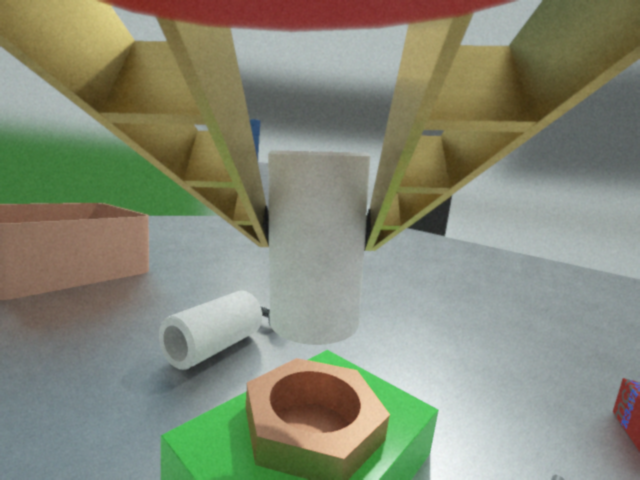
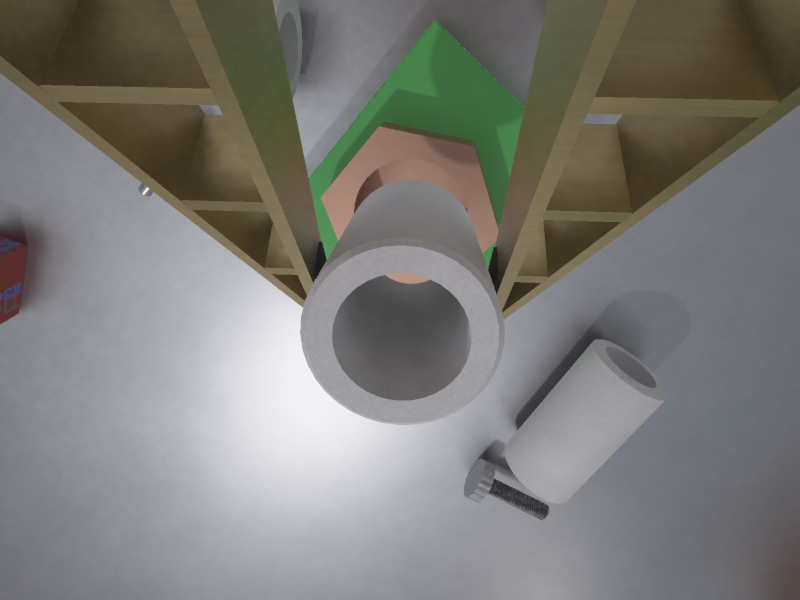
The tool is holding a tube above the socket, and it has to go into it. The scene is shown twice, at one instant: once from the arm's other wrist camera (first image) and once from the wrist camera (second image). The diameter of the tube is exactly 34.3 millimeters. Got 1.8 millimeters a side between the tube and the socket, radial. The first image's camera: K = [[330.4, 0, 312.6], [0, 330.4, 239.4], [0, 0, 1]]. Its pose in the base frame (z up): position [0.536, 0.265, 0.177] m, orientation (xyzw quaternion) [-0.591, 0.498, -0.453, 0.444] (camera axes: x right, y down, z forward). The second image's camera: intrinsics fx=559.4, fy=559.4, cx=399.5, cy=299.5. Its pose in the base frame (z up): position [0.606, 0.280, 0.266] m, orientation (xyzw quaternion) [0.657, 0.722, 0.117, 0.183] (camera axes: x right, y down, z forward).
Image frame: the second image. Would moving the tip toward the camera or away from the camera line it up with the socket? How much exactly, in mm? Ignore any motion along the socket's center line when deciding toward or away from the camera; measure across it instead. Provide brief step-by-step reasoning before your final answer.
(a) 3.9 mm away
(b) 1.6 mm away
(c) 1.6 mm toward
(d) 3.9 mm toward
The second image: tip at (411, 243), socket at (410, 216)
The first image: tip at (314, 319), socket at (315, 397)
Let g be the gap along the axis, d the offset away from the second image's camera, and s the offset to the right in the second image
s ≈ 2.6 mm
In the second image it looks 6.7 mm out along the axis: 0.29 g + 0.96 d - 0.02 s = 6.7
In the first image it looks 27.1 mm out along the axis: 0.8 g + 0.58 d + 0.14 s = 27.1
Solving: g = 36.3 mm, d = -3.9 mm
=> a

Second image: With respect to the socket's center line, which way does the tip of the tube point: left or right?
left

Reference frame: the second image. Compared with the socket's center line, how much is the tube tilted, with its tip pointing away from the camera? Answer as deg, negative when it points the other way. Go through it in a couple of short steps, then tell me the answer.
If it were straight, the tube would be seen about 19° from end-on
It's seen about 15° from end-on
Its rear end leans 19 - 15 = 4° toward the camera, so its tip points away from the camera
=> 4

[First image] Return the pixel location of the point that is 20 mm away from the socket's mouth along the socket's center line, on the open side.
(319, 354)

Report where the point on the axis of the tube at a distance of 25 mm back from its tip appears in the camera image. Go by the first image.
(316, 258)

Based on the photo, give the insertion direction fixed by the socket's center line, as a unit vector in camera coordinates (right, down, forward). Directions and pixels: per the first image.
[-0.09, 0.98, 0.19]

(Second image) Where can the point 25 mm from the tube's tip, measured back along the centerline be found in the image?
(408, 271)

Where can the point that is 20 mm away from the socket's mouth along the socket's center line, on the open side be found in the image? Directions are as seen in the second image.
(403, 235)

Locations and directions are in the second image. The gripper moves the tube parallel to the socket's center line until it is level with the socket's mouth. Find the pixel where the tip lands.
(421, 208)

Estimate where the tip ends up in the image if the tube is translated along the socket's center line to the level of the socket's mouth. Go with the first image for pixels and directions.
(306, 401)

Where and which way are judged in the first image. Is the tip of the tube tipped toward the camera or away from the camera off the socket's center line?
away

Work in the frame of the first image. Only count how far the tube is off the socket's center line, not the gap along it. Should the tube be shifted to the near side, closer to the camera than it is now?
No

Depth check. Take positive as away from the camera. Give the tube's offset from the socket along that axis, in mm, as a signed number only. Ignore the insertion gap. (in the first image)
-3.0
